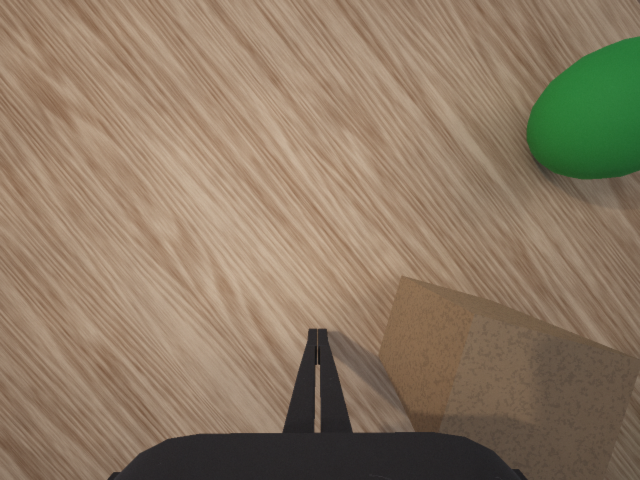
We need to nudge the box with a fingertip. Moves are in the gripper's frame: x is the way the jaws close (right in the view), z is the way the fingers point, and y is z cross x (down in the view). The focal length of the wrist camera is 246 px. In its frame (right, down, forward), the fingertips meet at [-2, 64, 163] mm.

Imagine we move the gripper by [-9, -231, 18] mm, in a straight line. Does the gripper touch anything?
Yes
